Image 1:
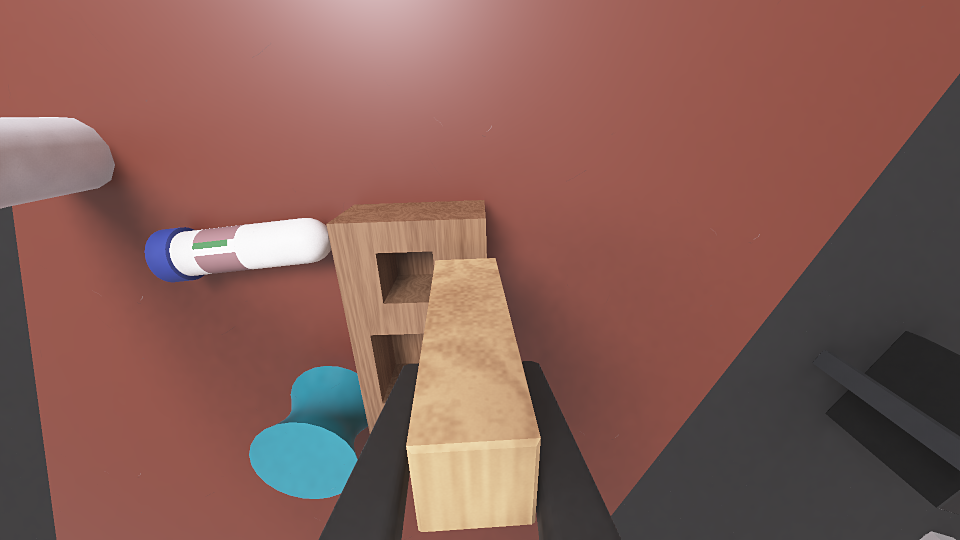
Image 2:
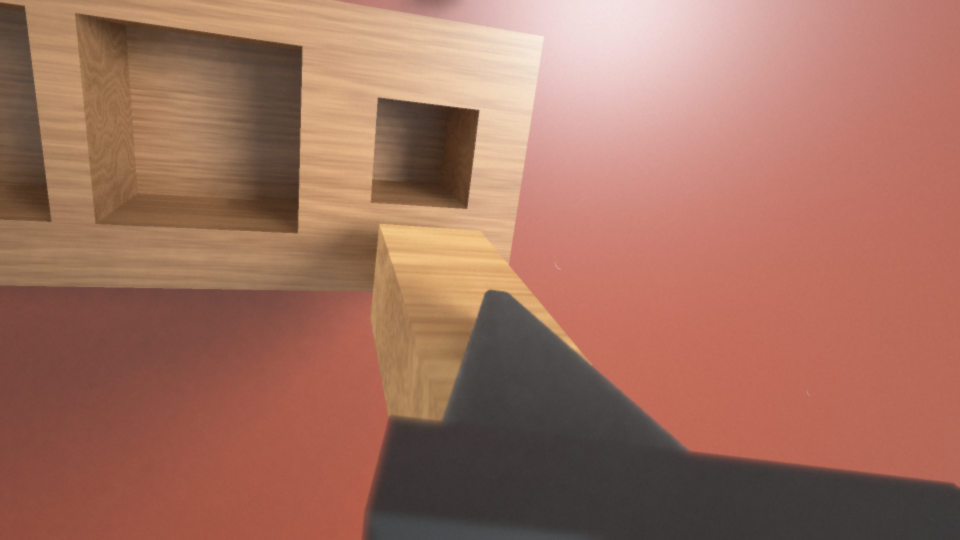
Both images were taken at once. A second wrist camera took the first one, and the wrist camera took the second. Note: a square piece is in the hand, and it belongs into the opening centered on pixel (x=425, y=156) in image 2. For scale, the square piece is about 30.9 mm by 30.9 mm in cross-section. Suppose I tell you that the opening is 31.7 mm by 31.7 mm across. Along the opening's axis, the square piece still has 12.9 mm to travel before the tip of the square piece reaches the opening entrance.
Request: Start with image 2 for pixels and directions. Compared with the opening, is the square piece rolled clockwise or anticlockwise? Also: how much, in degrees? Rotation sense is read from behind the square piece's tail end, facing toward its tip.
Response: clockwise, 1 degree
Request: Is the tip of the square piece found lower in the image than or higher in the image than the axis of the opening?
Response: lower
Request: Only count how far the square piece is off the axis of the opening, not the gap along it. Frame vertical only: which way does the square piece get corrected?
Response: Toward the top
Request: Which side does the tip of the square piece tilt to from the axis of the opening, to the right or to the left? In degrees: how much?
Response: right, 1 degree
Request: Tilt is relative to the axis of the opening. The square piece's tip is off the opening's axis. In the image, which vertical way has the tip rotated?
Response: Up
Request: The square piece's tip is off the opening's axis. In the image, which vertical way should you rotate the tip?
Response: Down
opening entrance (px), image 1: (407, 278)
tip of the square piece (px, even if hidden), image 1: (466, 285)
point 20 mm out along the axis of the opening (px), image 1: (400, 294)
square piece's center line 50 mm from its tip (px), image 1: (468, 339)
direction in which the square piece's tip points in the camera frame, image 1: [-0.05, -0.40, 0.91]
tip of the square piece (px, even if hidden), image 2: (424, 273)
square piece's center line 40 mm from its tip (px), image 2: (452, 335)
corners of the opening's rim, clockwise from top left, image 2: (377, 97), (479, 109), (467, 209), (370, 202)
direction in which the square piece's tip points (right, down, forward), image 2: [-0.25, -0.39, 0.89]
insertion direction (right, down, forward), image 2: [-0.27, -0.34, 0.90]
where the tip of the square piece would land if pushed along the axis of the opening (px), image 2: (416, 260)
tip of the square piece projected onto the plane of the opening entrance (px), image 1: (467, 275)
